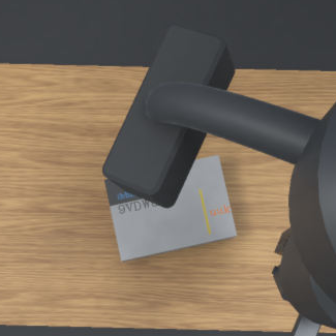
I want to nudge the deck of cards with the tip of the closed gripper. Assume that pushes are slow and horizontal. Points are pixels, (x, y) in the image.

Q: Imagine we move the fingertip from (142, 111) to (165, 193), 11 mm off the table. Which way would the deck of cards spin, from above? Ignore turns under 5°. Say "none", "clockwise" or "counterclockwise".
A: none
